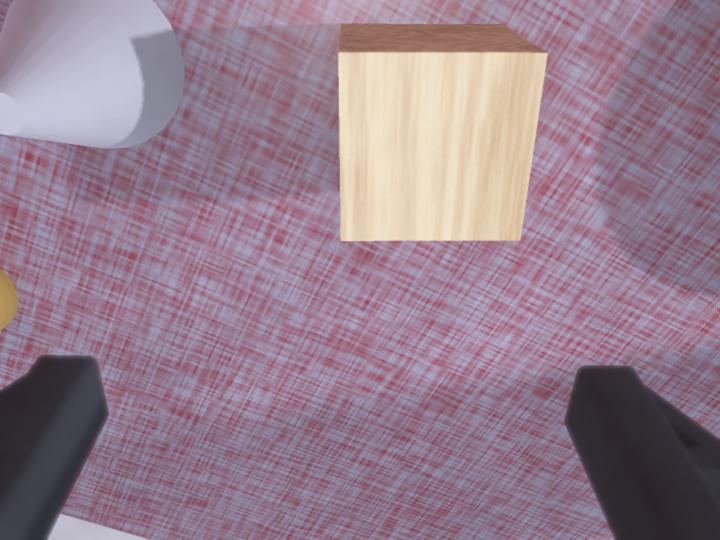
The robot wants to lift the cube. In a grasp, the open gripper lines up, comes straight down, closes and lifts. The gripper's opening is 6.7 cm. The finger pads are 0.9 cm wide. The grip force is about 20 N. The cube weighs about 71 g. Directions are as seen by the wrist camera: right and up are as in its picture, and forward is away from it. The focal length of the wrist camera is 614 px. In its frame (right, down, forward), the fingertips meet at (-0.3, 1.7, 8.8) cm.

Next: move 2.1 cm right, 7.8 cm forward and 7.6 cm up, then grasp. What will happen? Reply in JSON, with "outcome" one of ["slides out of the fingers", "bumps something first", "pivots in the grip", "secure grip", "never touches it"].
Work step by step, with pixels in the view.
Open fingertips: (301, 48) and (547, 56)
Their height above the table: 2.6 cm
Way in: clear.
The fingers overlap it by 2.3 cm from their tips.
Width at the pads: 4.9 cm
Once gripped, the pads press on it head-on.
Weight: about 71 g
Center of mass: (426, 126), 2.3 cm horizontally from the middle of where it's gripped
The pads can hold that.
Answer: {"outcome": "secure grip"}

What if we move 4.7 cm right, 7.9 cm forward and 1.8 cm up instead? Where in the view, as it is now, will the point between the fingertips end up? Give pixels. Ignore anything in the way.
(522, 269)

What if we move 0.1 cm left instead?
(335, 390)
